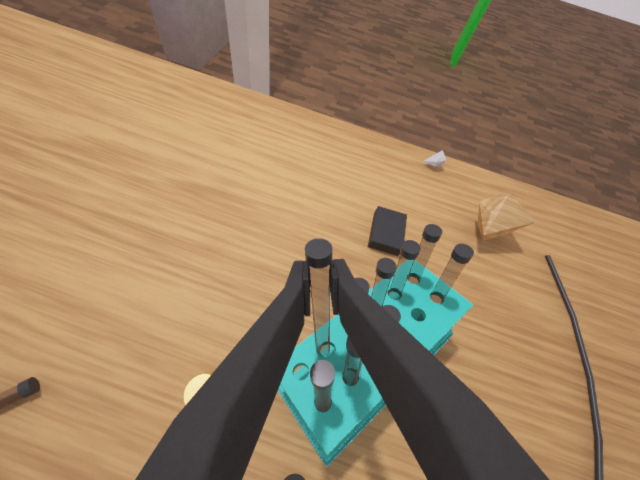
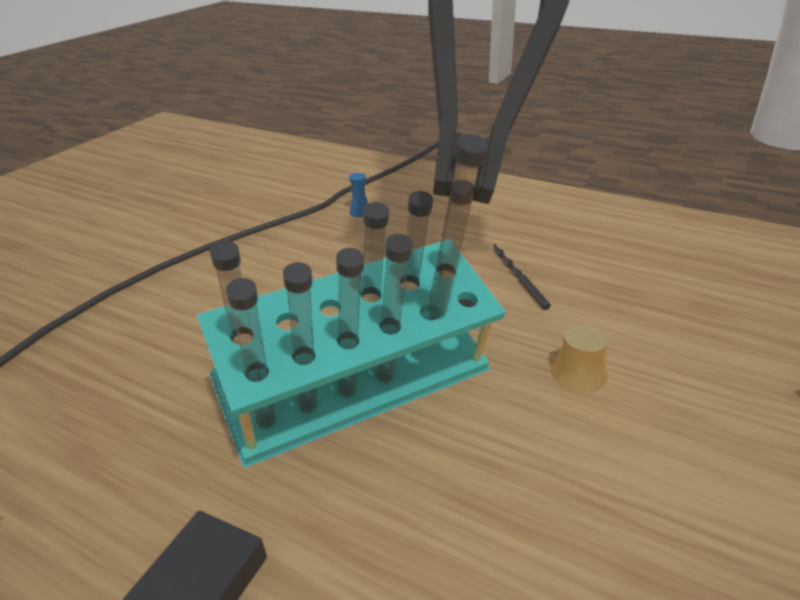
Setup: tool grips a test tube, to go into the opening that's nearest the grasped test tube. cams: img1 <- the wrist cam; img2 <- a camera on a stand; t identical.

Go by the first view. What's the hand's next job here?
Tilt the test tube's back end 2° to the near side, pivoting on its tip. Shift the test tube 3.3 mm right and 1.0 mm to the far side. Then slide it straight in.
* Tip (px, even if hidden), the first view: (322, 349)
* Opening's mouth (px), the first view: (327, 349)
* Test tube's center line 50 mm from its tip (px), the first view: (321, 312)
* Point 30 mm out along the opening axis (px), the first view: (328, 330)
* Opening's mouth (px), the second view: (430, 312)
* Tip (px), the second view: (436, 310)
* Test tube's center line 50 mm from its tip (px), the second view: (451, 242)
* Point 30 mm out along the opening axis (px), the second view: (437, 272)
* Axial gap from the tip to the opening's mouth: 1.5 mm
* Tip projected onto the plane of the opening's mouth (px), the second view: (436, 312)
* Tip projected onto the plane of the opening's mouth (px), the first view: (322, 350)
